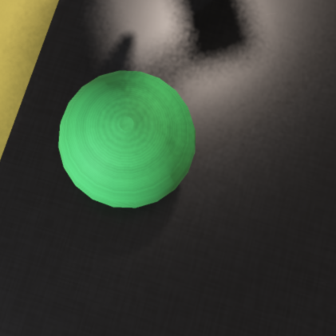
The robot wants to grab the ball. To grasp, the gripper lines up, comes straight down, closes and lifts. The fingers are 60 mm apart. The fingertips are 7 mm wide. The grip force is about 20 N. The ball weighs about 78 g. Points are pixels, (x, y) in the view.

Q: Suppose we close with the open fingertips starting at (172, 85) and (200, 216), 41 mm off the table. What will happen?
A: A finger hits the ball on the way in.
